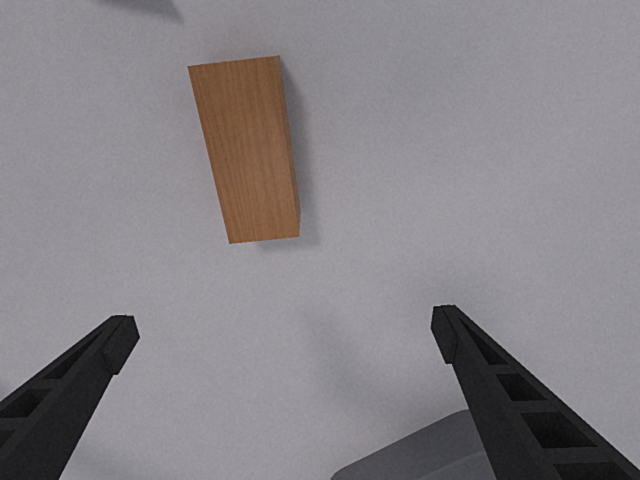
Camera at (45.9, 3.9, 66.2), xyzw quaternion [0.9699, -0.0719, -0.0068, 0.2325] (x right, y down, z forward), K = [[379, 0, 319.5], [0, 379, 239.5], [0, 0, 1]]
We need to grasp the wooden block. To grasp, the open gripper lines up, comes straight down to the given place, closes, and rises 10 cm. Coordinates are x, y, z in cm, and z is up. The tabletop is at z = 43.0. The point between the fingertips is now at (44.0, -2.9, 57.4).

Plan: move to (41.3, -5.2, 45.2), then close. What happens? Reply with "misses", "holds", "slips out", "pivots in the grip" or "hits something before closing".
holds

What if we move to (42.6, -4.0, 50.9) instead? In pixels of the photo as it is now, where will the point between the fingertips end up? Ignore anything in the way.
(266, 252)

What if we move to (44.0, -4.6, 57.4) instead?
(294, 362)
